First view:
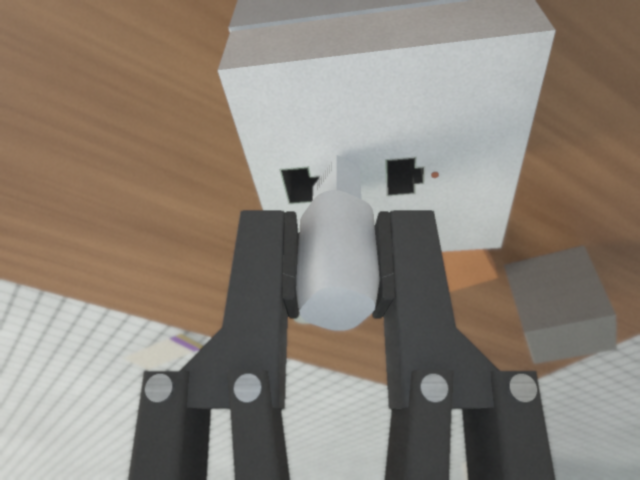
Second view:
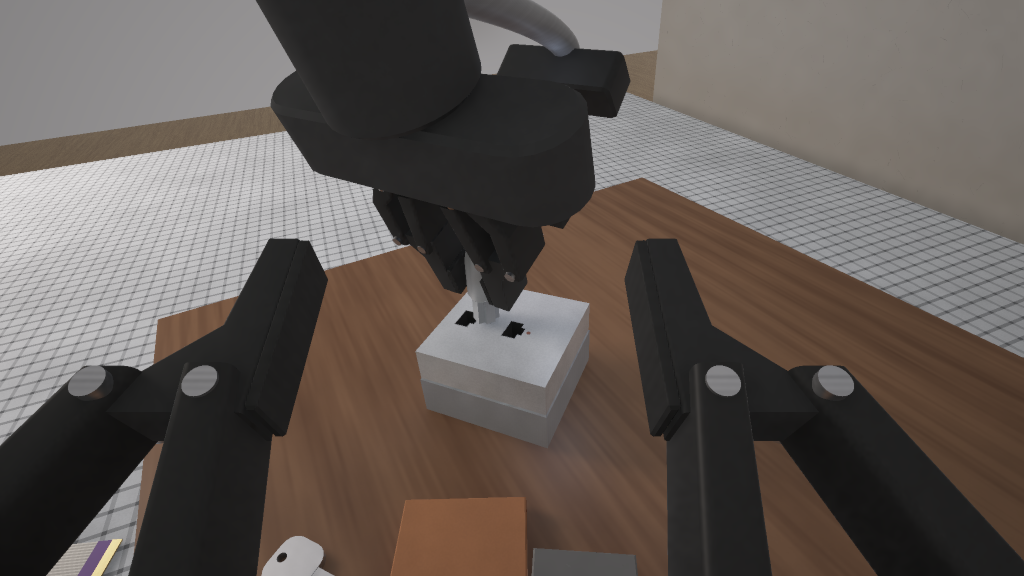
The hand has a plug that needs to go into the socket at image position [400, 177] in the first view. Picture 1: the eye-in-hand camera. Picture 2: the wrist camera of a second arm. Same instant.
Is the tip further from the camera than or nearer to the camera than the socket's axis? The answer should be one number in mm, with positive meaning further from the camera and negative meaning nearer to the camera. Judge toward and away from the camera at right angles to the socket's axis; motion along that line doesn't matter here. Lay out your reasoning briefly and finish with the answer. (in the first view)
The first view: tip at (336, 175), socket at (400, 177)
The second view: tip at (486, 317), socket at (512, 329)
Let g be the gap along the axis, d the offset away from the first view's camera, and s the offset to the right in the first view
s ≈ -16.3 mm
In the first view it looks -3.0 mm out along the axis: 0.67 g + 0.74 d + 0.08 s = -3.0
In the second view it looks 7.1 mm out along the axis: 0.77 g - 0.56 d - 0.29 s = 7.1
Solving: g = 0.9 mm, d = -3.1 mm
=> -3.1

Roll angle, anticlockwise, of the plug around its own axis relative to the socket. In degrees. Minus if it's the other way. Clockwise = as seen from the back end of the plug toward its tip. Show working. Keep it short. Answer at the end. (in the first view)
Across its tip, its midline runs from (320, 168) to (350, 182)
Matched to the socket, that would run from (318, 177) to (353, 174)
So it's rolled about 37° clockwise
=> -37

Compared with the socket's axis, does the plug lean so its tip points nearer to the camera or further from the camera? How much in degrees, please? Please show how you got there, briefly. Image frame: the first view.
Tip at (336, 175)
30 mm back along its center line: (336, 267)
If it were straight, that would be at (335, 270)
The difference has a component of 3.4 px nearer to the camera
At about 2.92 px/mm, that's 3.4 / 2.92 = 1.2 mm
Its back end leans asin(1.2 / 30) = 2° that way, so its tip points further from the camera
=> 2° further

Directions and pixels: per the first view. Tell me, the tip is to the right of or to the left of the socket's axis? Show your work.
Tip at (336, 175), socket at (400, 177)
Gap along the axis ≈ 0.9 mm
Pushed straight in, it lands at (336, 173)
Its miss has a component of 64.4 px to the left
Scale that way ≈ 3.95 px/mm
Offset = 64.4 / 3.95 = 16.3 mm
=> Left

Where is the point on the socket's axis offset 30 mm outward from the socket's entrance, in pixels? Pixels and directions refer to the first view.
(413, 271)

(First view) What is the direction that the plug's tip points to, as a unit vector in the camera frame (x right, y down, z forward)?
[0.02, -0.73, 0.68]

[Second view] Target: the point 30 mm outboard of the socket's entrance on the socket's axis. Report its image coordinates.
(509, 280)

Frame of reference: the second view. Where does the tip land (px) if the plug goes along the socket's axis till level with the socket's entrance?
(486, 319)

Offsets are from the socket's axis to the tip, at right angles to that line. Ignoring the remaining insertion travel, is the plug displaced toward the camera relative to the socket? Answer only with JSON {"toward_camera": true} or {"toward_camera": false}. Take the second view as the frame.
{"toward_camera": false}

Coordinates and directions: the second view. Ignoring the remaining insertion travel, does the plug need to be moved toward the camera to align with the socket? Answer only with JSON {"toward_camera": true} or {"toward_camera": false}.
{"toward_camera": true}
